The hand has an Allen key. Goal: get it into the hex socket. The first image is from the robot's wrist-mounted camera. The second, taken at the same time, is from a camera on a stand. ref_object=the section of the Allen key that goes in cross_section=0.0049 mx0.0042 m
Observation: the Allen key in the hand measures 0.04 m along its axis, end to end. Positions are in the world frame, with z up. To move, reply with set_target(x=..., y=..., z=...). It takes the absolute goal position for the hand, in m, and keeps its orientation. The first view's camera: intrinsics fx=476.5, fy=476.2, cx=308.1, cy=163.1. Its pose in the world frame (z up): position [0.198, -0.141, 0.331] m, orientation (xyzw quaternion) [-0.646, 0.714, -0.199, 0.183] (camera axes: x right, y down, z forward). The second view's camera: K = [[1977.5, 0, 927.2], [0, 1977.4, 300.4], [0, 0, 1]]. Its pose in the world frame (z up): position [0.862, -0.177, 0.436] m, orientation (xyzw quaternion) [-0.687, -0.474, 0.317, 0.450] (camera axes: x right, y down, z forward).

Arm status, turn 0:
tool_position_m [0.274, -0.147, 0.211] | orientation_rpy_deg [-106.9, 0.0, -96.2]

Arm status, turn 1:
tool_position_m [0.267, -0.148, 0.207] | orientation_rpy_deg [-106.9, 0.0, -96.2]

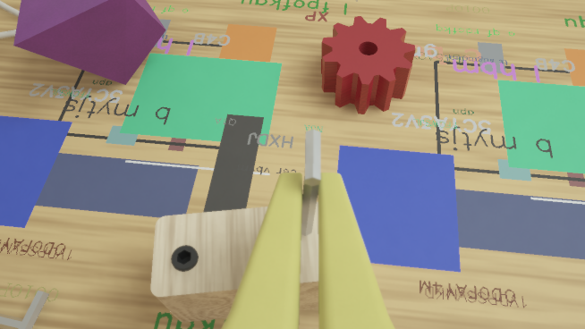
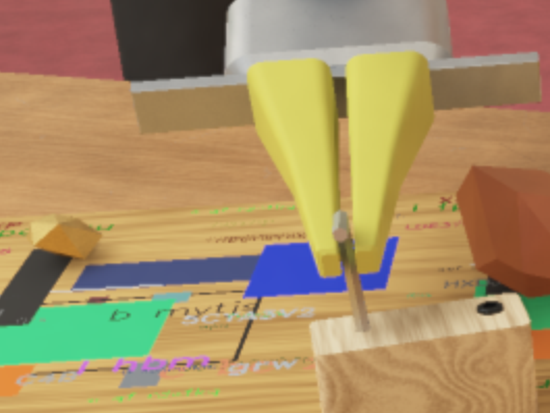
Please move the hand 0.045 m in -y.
set_target(x=0.267, y=-0.193, z=0.207)
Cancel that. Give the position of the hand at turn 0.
[0.274, -0.147, 0.211]
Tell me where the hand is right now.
[0.267, -0.148, 0.207]
